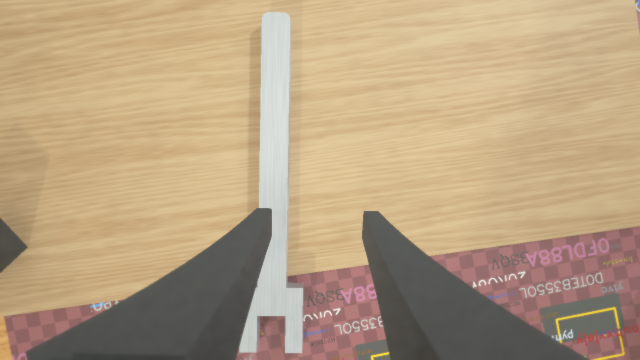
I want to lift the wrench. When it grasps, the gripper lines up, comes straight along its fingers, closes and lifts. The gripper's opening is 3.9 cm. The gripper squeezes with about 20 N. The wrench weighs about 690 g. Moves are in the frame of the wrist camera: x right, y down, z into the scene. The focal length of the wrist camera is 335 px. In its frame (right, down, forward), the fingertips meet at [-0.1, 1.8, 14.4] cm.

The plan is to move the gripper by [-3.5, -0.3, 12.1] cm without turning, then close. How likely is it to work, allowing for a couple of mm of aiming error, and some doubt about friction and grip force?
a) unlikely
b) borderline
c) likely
c
